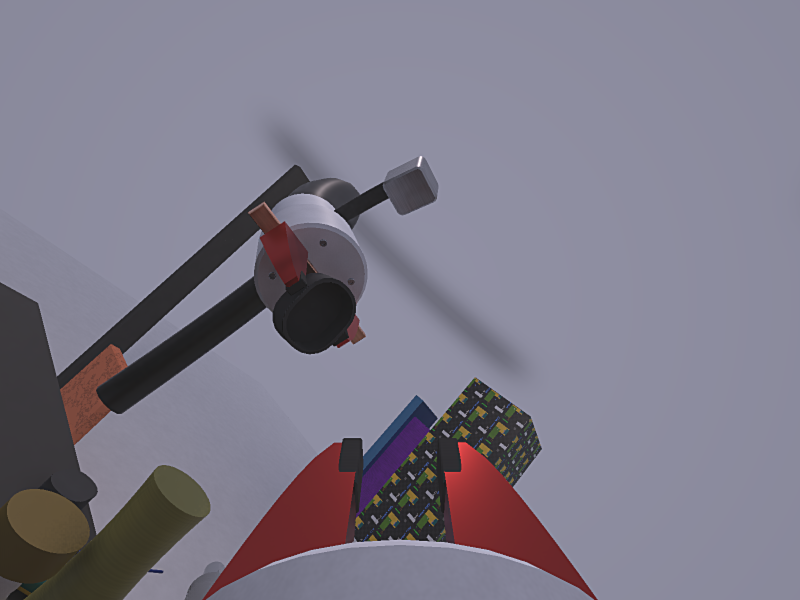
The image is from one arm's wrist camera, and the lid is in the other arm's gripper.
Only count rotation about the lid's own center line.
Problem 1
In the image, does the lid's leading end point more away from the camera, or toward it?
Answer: Toward
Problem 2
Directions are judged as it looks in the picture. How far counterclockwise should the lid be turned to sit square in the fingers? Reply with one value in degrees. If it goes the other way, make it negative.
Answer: -4.9
